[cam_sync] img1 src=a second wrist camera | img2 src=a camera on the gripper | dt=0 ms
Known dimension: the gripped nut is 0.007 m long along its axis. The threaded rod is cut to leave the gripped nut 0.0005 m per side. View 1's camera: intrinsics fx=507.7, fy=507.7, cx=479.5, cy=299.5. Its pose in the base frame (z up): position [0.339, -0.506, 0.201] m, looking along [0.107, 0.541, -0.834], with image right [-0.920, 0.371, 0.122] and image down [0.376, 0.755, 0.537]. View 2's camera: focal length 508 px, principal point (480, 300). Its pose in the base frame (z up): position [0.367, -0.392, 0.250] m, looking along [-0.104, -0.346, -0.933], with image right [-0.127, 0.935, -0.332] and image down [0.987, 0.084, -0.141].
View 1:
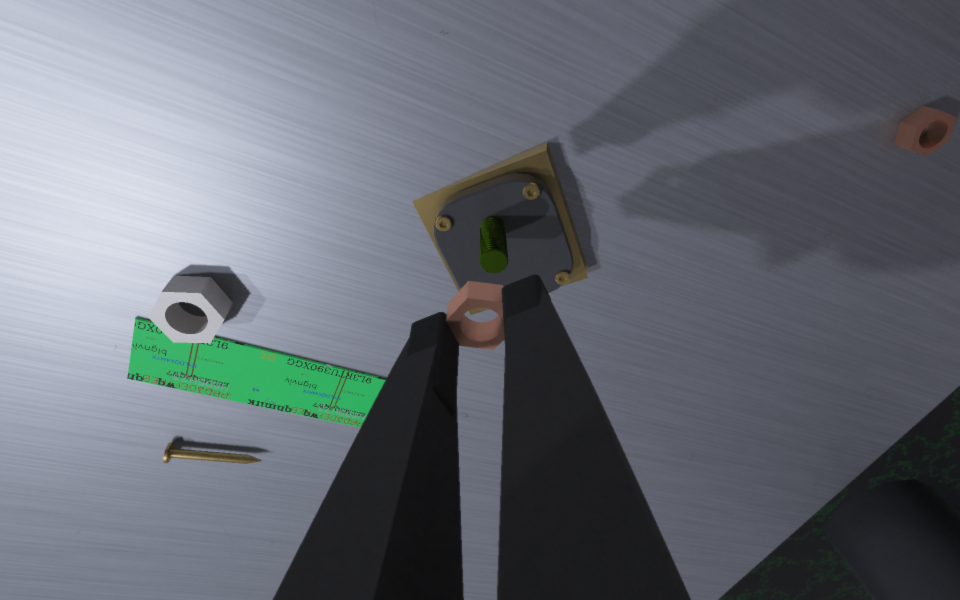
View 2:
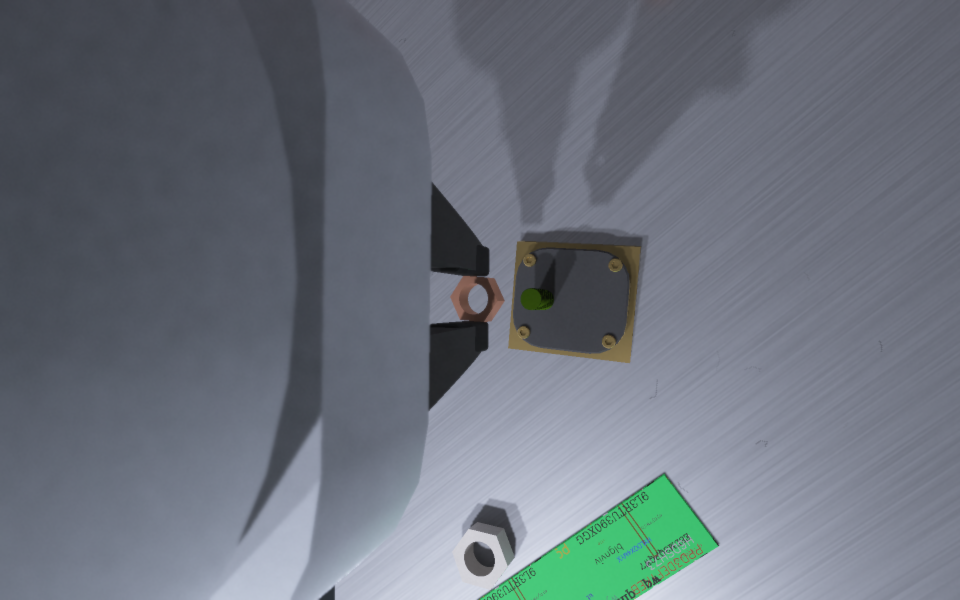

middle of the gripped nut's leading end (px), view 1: (481, 306)
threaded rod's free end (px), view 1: (494, 262)
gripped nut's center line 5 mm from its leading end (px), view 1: (481, 319)
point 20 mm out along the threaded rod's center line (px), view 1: (496, 305)
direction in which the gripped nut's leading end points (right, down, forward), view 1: [0.02, -0.57, 0.82]
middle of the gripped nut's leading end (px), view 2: (481, 298)
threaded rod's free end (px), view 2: (530, 299)
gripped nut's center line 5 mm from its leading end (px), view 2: (475, 298)
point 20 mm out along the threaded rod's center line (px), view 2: (514, 298)
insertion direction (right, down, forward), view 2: [0.35, 0.01, 0.94]
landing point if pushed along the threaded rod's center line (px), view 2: (510, 299)
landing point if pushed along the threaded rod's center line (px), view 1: (481, 241)
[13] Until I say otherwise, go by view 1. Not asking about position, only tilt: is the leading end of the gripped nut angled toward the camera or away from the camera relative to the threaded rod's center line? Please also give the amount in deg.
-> away, 1°
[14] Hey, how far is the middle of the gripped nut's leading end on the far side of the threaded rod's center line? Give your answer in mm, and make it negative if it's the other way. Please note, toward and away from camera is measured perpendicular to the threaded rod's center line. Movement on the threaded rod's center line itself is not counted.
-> -6.7
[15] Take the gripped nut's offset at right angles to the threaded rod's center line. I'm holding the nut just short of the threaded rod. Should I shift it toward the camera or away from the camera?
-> I should shift it away from the camera.
